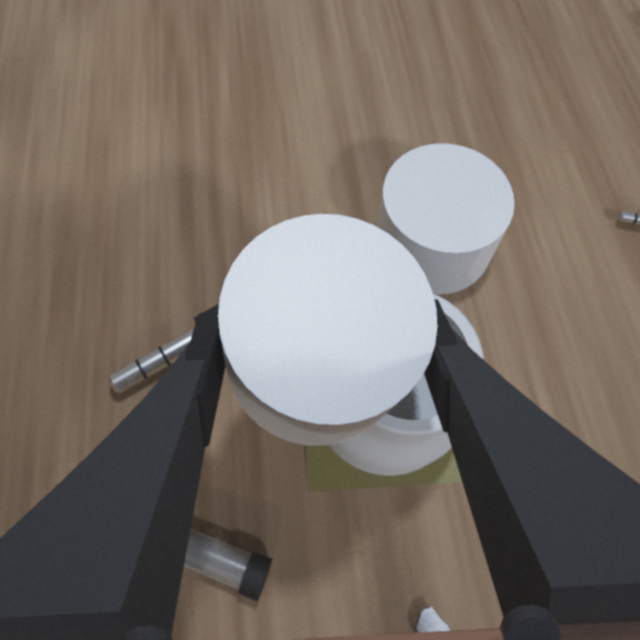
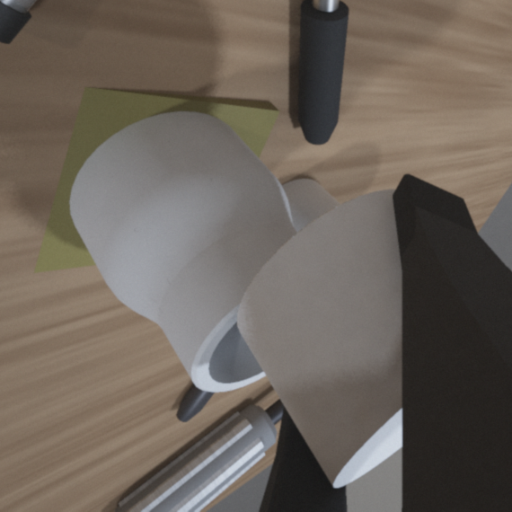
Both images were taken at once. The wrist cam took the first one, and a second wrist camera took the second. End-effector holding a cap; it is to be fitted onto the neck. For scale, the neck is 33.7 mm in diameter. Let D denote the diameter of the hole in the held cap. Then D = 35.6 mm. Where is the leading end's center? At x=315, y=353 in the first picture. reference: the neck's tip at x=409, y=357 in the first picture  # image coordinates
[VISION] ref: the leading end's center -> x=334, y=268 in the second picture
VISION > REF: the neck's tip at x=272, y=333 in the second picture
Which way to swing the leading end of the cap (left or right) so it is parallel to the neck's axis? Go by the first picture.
right
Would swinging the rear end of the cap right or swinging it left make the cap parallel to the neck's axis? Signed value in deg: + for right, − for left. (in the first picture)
-4.3
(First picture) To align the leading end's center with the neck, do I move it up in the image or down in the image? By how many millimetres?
0.0 mm
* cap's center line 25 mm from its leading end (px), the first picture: x=326, y=318
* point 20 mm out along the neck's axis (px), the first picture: x=424, y=332
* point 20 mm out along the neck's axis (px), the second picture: x=331, y=414
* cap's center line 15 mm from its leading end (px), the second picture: x=383, y=332
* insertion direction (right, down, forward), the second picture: [-0.63, -0.60, 0.49]
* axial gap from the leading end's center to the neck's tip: 4.1 mm
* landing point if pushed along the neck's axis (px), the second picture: x=321, y=253
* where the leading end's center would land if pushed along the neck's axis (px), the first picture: x=315, y=357
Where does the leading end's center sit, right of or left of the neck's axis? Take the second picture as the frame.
right
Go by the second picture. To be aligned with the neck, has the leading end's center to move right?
no
